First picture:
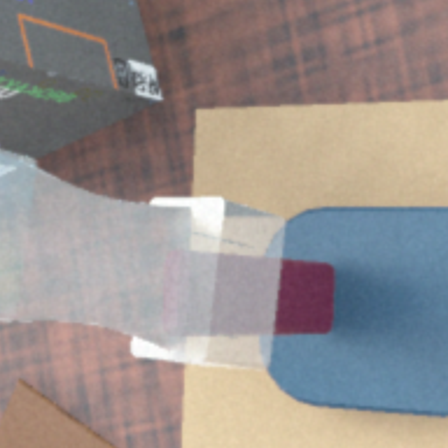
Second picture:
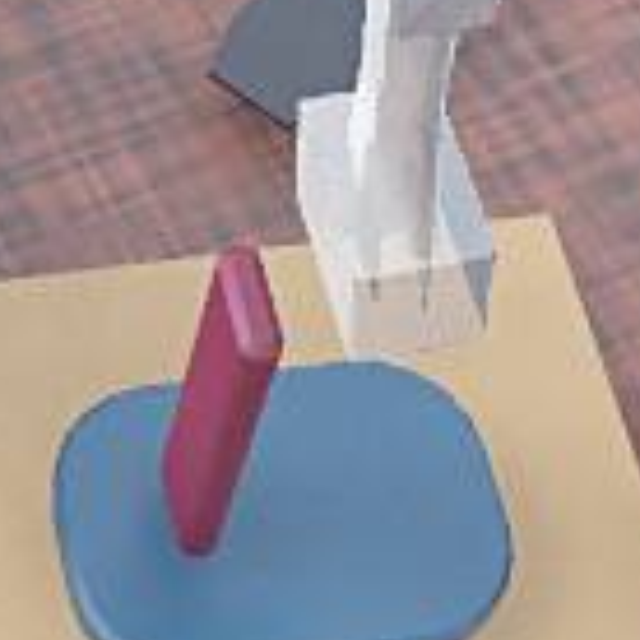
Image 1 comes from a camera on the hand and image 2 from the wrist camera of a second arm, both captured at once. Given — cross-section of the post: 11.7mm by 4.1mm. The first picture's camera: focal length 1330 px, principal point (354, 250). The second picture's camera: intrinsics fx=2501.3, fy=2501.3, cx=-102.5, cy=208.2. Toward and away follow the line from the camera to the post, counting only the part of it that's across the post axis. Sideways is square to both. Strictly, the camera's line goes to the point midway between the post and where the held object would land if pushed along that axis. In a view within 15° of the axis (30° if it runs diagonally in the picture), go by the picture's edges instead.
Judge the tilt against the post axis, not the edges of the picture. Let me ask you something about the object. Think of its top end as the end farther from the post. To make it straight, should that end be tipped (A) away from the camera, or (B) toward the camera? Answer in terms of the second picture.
B
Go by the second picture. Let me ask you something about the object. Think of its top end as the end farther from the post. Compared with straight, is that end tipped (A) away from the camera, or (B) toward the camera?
A
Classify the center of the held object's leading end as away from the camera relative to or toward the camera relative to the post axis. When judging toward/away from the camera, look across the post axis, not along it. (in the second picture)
Away
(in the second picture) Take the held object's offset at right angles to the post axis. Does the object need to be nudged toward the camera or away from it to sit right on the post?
Toward it
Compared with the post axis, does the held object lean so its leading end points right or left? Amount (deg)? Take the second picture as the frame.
Right, 10 degrees
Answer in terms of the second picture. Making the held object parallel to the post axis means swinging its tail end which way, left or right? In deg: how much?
Right, 10 degrees
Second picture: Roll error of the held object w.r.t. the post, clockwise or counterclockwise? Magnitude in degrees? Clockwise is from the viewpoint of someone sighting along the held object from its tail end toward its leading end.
0 degrees
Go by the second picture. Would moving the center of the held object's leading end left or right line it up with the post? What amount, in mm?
Left, 10.2 mm
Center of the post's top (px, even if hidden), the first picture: (171, 292)
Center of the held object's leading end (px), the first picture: (242, 291)
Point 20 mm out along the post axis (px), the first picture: (75, 289)
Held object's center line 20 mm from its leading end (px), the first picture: (134, 268)
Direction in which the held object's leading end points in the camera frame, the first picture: [0.56, 0.16, 0.82]
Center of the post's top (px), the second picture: (252, 296)
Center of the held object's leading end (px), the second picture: (388, 263)
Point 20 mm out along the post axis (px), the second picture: (290, 171)
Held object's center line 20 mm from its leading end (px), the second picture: (399, 119)
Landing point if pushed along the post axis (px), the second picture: (384, 274)
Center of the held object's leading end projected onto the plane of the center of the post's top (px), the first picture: (250, 292)
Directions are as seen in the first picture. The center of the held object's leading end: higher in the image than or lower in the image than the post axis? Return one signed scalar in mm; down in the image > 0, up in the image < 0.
-0.5
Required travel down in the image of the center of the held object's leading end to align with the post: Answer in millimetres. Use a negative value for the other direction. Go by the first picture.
0.5
